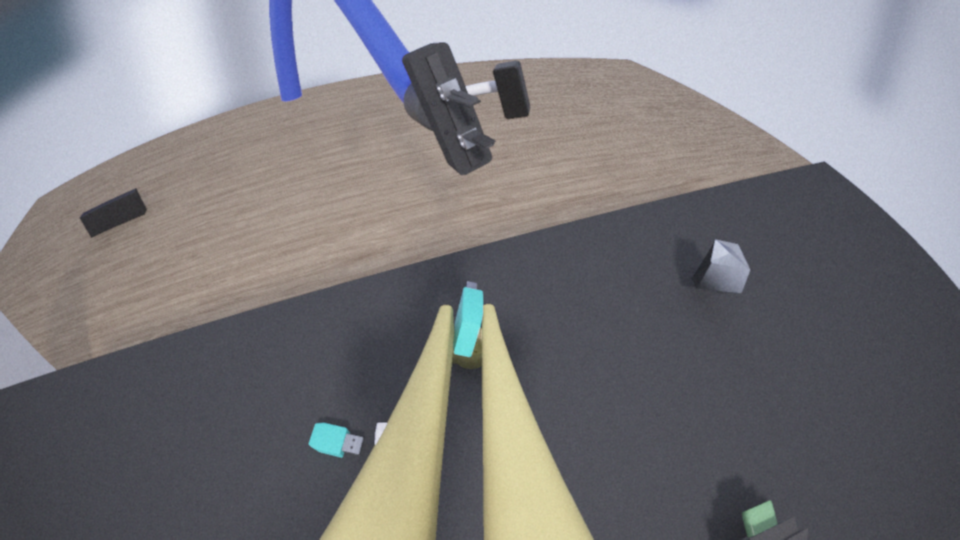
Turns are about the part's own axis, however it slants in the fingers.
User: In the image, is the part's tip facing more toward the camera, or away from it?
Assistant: away
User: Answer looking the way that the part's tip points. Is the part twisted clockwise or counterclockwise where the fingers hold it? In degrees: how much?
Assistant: clockwise, 15.4 degrees
